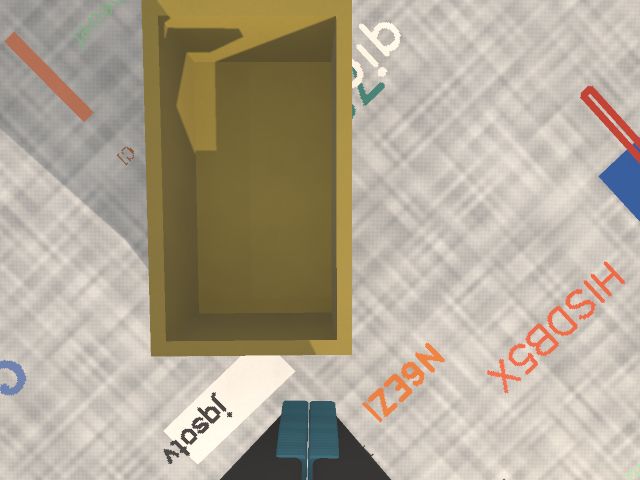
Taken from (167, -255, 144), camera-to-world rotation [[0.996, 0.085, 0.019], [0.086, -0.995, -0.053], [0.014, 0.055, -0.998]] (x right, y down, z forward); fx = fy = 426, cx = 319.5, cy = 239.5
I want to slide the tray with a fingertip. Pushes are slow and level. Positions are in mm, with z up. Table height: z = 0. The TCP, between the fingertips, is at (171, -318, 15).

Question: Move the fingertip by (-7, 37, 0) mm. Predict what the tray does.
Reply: It slides along with almost no turn.

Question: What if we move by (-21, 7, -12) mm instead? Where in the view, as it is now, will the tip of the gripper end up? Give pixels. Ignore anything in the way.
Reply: (249, 377)
